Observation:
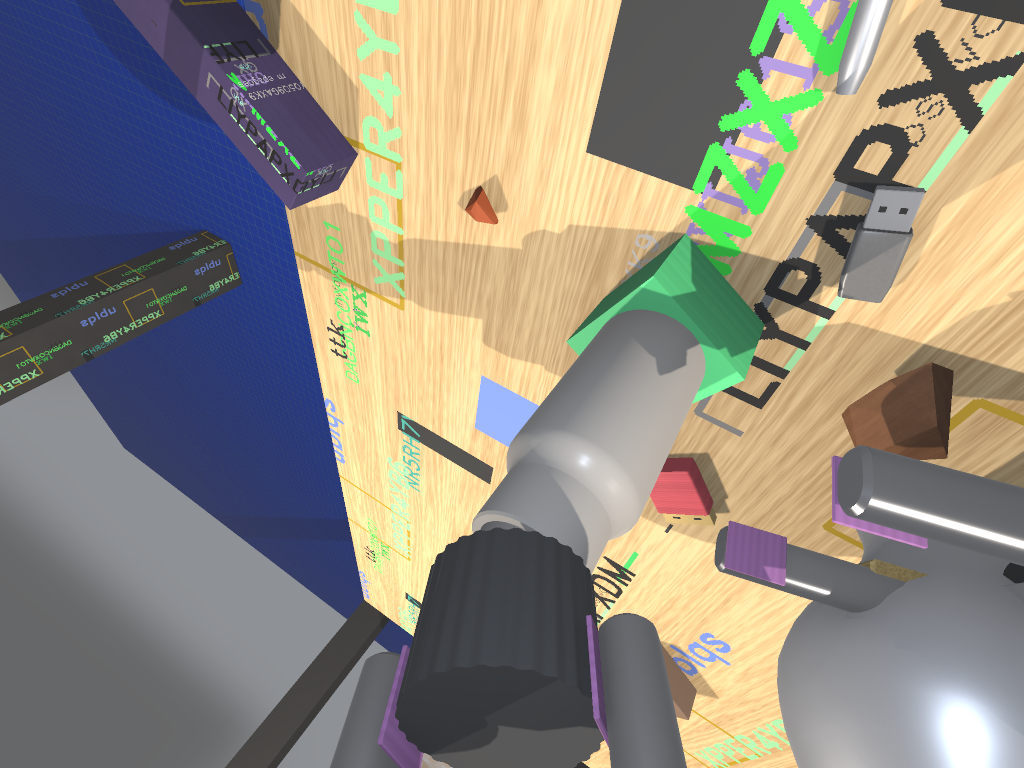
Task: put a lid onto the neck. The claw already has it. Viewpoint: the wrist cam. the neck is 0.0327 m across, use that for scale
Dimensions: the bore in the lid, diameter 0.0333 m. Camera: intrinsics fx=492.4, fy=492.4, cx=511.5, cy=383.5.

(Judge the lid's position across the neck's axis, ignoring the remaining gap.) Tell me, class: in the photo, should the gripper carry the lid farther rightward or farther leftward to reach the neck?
It should carry it farther leftward.
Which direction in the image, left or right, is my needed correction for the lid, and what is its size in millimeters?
Left, 0.8 mm
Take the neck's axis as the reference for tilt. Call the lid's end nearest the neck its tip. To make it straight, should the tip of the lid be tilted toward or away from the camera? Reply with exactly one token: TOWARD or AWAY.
TOWARD
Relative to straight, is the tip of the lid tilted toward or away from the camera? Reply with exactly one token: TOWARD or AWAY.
AWAY
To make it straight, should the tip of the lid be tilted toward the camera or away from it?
The tip should be tilted 19° toward the camera.
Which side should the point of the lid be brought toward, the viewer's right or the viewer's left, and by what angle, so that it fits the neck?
The viewer's right, 22°
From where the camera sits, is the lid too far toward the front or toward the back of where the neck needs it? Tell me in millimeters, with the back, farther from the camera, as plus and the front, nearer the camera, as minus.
-4.0 mm
